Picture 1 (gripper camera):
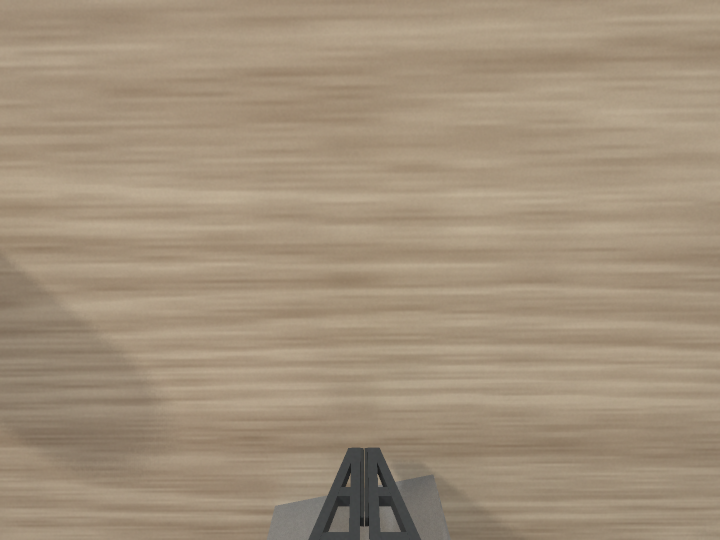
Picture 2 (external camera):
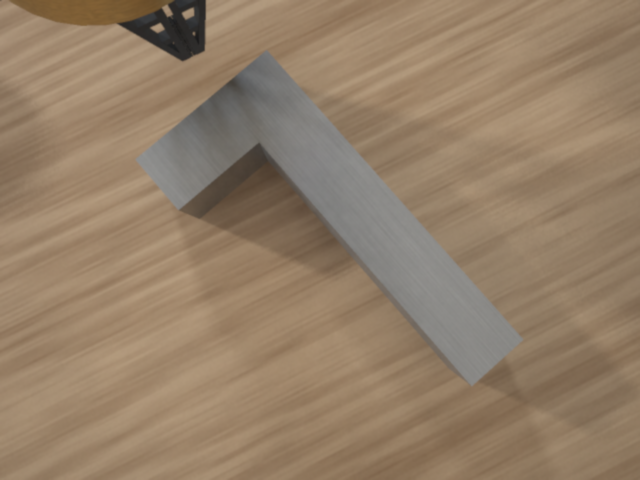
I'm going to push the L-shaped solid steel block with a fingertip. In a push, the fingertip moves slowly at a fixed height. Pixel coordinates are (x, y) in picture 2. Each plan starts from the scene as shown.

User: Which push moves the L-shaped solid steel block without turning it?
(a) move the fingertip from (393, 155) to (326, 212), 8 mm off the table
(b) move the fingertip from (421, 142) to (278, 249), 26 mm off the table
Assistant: (a)

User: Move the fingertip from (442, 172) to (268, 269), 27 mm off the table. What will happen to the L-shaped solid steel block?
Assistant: It slides, and turns clockwise by about 35° (seen from above).

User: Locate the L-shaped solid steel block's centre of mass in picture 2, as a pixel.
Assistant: (329, 205)
